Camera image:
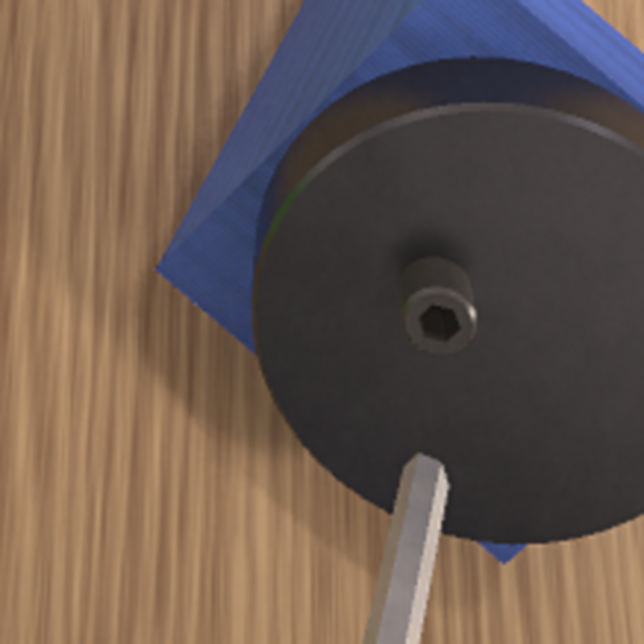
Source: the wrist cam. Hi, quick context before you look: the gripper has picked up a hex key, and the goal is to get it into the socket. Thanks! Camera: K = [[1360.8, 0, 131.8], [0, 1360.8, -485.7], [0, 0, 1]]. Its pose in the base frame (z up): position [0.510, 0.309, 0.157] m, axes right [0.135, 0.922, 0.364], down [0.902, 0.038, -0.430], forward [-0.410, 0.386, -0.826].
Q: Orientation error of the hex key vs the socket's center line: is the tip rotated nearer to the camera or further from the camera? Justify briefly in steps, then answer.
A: Tip at (426, 474)
10 mm back along its center line: (409, 555)
If it were straight, that would be at (437, 583)
The difference has a component of 22.8 px nearer to the camera
At about 11.41 px/mm, that's 22.8 / 11.41 = 2.0 mm
Its rear end leans asin(2.0 / 10) = 12° that way, so its tip points further from the camera
So: Further
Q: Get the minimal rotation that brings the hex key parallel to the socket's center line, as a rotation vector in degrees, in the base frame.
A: [-8, 7, 12]
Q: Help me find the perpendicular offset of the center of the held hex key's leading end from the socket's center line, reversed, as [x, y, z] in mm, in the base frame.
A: [-0.5, 2.0, 1.8]
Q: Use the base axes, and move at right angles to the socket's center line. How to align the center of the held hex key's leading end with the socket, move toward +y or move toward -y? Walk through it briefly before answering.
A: Move to the right ≈ 2.6 mm, along [0.09, 0.85, 0.53]
Move further from the camera ≈ -0.8 mm, along [0.85, 0.21, -0.49]
y: 2.6 × 0.85 + -0.8 × 0.21 = 2.0 mm
So: +y
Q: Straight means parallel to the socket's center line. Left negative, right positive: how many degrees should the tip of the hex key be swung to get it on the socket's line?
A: -11°
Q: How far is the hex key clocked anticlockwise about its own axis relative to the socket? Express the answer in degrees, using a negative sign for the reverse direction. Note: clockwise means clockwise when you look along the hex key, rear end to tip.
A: 0
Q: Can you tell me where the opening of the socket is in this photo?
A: (439, 323)
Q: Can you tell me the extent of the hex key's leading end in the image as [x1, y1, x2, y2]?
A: [405, 452, 447, 496]
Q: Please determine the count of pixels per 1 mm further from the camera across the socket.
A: 9.5
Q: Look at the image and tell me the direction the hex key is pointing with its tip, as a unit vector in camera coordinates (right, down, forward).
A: [0.34, 0.03, 0.94]
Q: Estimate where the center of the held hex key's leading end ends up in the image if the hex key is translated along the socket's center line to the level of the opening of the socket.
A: (412, 332)
